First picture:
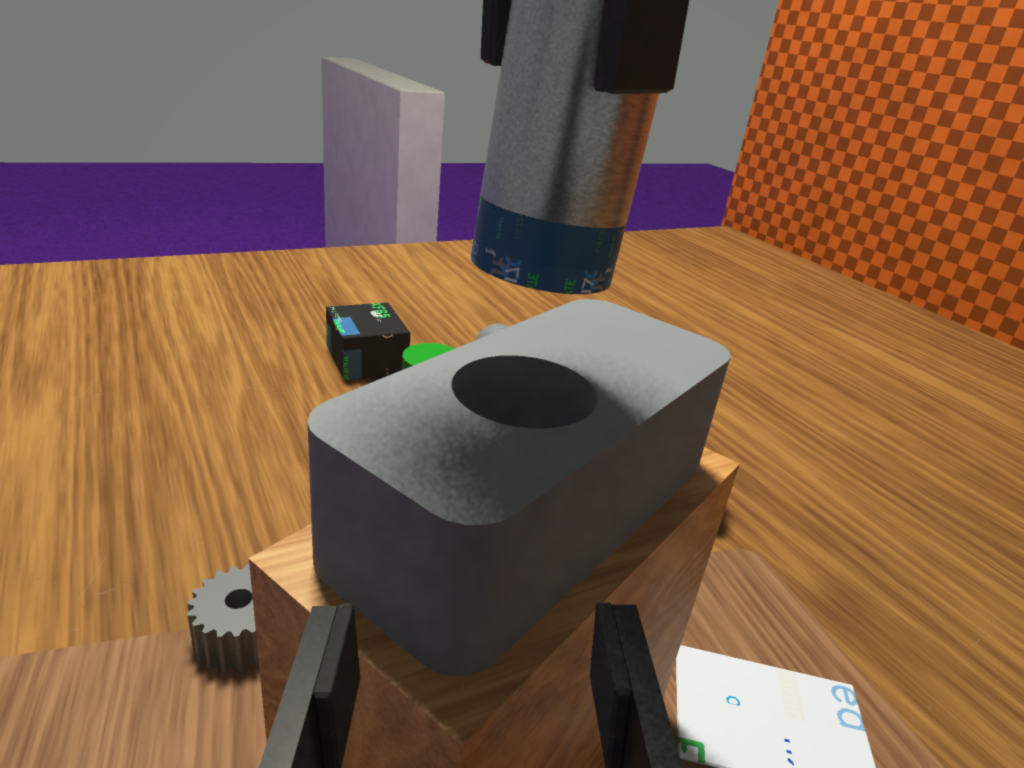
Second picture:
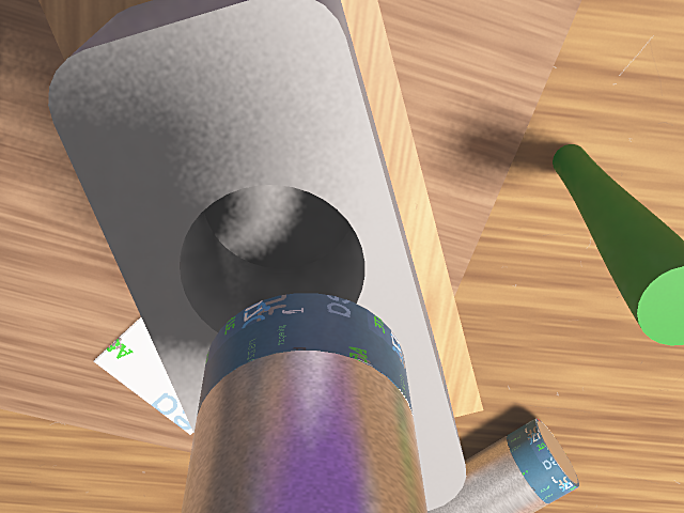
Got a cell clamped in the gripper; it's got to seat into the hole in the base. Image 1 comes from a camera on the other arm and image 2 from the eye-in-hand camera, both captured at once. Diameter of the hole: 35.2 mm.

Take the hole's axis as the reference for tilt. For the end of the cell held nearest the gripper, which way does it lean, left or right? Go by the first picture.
right
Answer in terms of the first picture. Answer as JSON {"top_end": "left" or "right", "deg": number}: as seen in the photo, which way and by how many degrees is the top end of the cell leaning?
{"top_end": "right", "deg": 4}
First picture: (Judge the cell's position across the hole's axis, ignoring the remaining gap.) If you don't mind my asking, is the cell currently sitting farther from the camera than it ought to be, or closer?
farther
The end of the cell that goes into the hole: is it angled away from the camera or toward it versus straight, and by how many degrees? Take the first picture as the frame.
Toward the camera, 4°
